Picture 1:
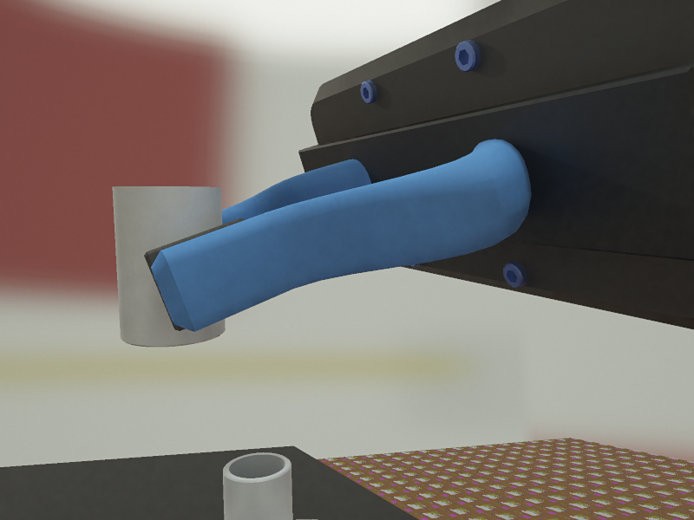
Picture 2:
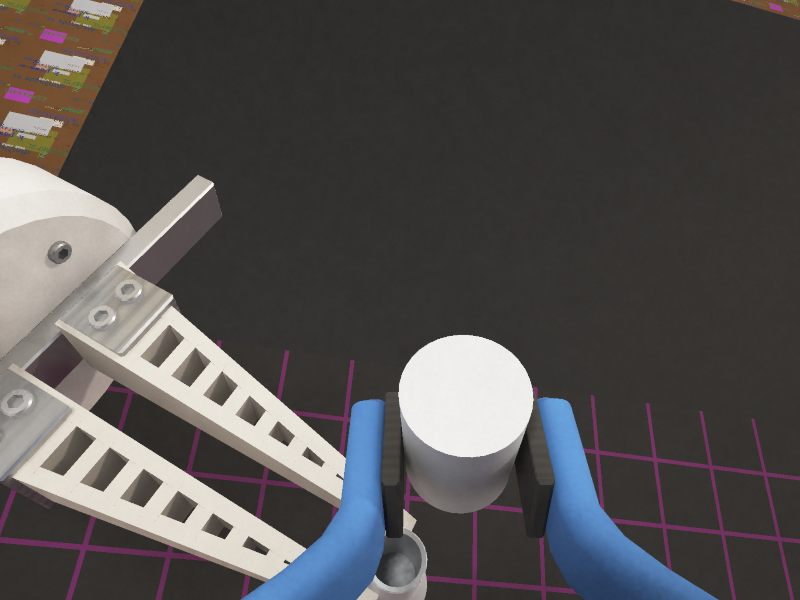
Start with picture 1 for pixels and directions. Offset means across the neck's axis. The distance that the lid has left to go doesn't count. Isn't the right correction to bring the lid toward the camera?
Yes

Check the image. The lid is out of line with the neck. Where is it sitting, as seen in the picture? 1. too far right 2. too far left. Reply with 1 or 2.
2

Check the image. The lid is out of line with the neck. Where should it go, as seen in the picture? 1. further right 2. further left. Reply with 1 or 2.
1

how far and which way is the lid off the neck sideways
12.5 mm left

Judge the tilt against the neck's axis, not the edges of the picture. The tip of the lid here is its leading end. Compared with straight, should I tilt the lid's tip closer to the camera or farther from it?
Closer to the camera.
